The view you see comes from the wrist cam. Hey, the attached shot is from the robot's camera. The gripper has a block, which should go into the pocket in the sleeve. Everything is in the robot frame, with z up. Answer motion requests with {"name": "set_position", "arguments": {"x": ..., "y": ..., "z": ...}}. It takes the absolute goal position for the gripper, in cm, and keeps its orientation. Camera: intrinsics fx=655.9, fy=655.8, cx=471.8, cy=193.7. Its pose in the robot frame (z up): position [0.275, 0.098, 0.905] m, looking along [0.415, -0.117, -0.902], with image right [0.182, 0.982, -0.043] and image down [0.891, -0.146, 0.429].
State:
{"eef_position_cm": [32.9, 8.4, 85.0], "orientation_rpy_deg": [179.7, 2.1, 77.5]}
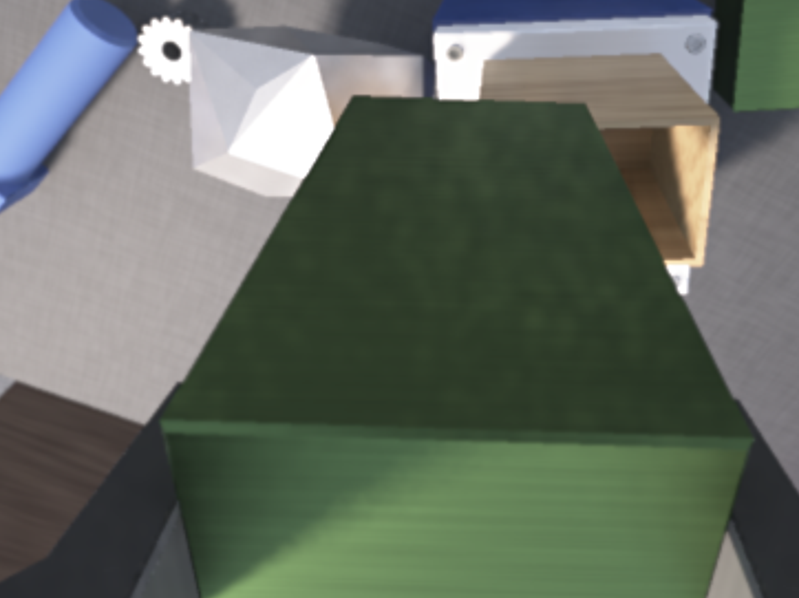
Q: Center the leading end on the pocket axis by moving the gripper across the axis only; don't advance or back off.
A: {"name": "set_position", "arguments": {"x": 34.2, "y": 11.0, "z": 85.0}}
